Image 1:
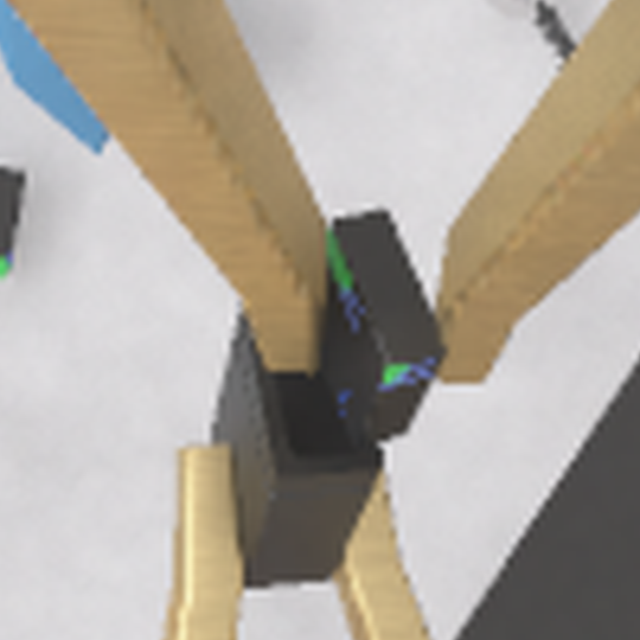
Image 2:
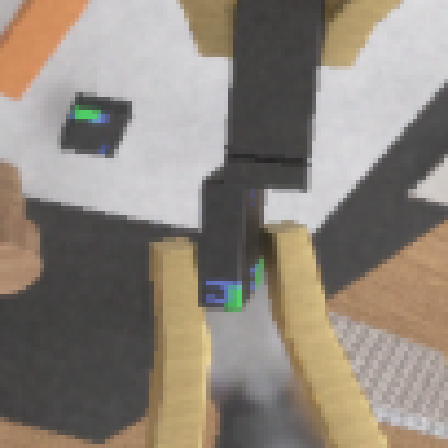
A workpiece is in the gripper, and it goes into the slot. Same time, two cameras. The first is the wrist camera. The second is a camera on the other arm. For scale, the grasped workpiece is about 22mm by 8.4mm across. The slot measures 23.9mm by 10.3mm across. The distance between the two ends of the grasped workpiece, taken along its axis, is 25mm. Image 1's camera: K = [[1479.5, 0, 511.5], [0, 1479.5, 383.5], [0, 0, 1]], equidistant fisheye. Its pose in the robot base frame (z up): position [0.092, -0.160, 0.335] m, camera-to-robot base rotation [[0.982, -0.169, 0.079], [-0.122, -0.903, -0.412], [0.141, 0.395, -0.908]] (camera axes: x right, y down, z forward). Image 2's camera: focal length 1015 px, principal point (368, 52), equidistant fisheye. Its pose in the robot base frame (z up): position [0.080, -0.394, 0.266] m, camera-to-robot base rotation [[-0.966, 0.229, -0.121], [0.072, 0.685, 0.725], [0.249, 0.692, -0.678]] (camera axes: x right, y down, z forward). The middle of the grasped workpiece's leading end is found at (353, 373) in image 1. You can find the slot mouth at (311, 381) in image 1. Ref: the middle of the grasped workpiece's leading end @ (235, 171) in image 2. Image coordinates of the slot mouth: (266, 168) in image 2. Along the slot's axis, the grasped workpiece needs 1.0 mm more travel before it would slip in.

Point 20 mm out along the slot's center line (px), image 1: (338, 300)
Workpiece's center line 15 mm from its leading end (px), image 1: (374, 321)
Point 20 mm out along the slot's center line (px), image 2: (259, 266)
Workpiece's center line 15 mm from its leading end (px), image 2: (232, 246)
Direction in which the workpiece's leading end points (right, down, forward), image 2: [0.05, -1.00, -0.06]
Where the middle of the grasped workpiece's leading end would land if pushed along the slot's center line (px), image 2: (235, 166)
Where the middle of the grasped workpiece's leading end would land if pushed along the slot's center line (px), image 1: (352, 377)
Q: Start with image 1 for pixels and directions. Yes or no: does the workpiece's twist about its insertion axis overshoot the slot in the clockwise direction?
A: No
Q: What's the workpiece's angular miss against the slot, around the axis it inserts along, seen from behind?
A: 10 degrees counterclockwise
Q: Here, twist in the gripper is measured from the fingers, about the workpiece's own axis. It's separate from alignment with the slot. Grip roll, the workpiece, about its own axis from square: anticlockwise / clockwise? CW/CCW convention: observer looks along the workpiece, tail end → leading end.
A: Anticlockwise
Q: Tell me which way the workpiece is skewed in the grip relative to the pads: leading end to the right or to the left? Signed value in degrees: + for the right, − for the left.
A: -9
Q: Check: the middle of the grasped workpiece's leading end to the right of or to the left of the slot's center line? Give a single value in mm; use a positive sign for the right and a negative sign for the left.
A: 5.2
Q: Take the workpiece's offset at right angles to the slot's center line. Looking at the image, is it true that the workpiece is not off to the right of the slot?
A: No
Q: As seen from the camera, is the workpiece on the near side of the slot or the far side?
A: far
